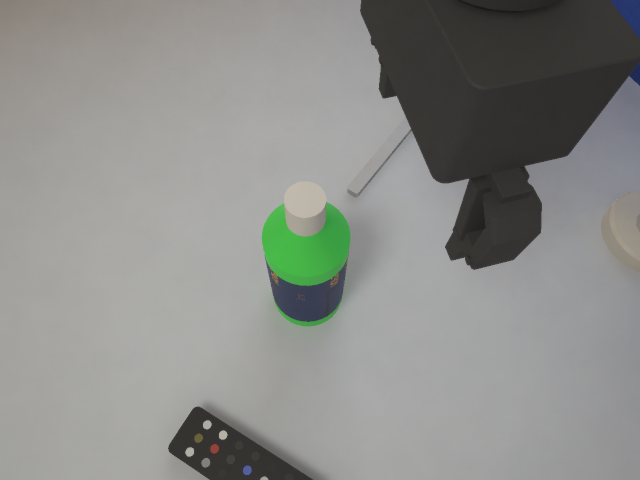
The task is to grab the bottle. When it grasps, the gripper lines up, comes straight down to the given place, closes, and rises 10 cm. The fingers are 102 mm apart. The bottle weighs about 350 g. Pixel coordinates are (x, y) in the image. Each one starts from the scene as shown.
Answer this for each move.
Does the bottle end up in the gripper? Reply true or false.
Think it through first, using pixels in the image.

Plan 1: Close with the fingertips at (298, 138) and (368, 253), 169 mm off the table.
Way in: clear.
The fingers overlap it by 7 mm from their tips.
They meet a corner or a slope.
That's too steep for friction to hold.
Answer: false

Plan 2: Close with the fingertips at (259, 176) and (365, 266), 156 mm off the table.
Way in: clear.
The fingers overlap it by 20 mm from their tips.
Width at the pads: 28 mm
Once gripped, the pads press on it head-on.
Weight: about 350 g
Center of mass: (307, 263), 1 mm horizontally from the middle of where it's gripped
The pads can hold that.
Answer: true
